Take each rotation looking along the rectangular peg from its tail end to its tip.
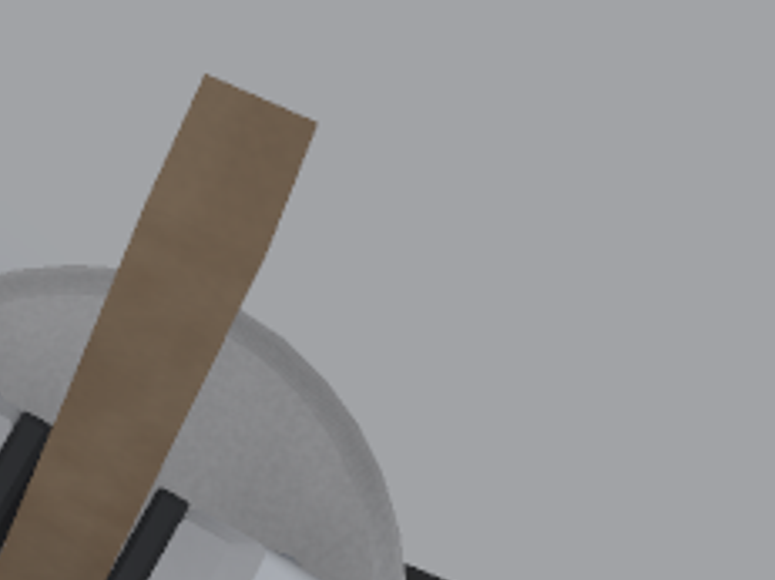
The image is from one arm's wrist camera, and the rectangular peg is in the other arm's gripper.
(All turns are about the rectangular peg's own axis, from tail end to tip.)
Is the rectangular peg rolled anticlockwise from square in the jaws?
no
